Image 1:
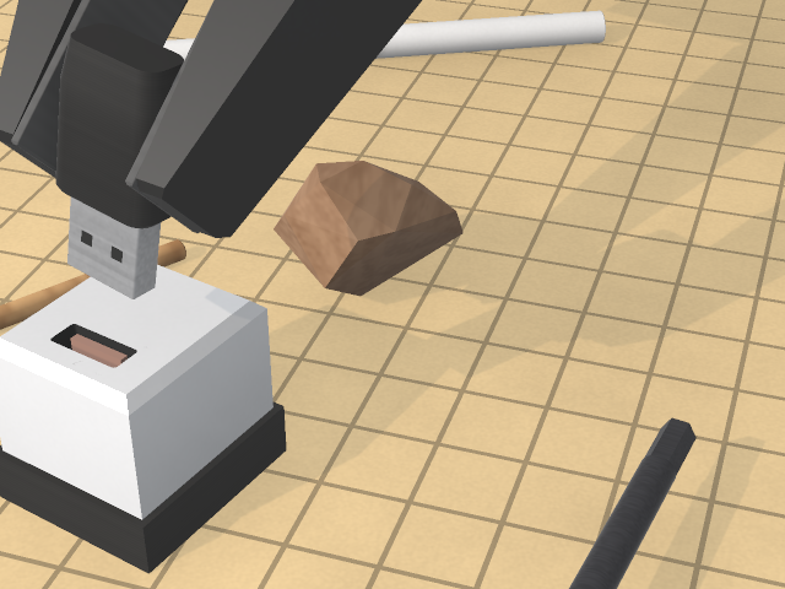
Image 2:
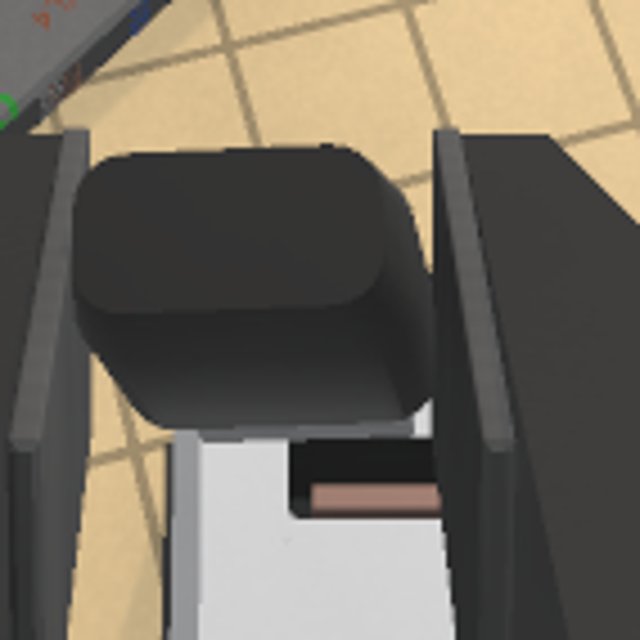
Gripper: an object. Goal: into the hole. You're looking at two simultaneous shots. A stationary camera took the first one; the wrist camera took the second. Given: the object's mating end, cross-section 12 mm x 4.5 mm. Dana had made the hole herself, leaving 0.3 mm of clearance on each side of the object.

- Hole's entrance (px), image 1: [93, 345]
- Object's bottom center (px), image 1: [110, 276]
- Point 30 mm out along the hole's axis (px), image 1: [66, 157]
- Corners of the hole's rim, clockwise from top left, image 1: [48, 339], [73, 322], [138, 350], [114, 368]
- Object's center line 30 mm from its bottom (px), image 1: [125, 72]
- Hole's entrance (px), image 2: [392, 476]
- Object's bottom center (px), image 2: [307, 399]
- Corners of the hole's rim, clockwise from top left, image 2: [288, 435], [493, 435], [498, 518], [288, 518]
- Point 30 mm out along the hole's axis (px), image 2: [415, 287]
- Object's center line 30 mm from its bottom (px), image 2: [236, 249]
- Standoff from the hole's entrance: 13.5 mm
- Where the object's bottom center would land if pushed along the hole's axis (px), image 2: [304, 476]
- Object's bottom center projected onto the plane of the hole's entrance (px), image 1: [121, 357]

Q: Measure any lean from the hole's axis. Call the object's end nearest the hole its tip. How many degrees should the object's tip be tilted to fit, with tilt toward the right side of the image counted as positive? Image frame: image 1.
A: 9°

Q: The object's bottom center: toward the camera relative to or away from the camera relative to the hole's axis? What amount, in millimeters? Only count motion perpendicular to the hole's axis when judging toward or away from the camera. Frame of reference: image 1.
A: Toward, 3.9 mm

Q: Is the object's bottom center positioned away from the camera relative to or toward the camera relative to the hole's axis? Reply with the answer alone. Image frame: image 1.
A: Toward

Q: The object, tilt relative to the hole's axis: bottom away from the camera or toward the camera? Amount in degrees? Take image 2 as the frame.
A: Away, 7°

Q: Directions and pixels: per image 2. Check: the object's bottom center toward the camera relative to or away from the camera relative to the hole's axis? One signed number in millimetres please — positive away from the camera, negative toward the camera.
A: -0.5

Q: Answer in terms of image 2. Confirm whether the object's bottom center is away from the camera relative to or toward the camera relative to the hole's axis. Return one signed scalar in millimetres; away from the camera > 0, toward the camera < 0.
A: -0.5
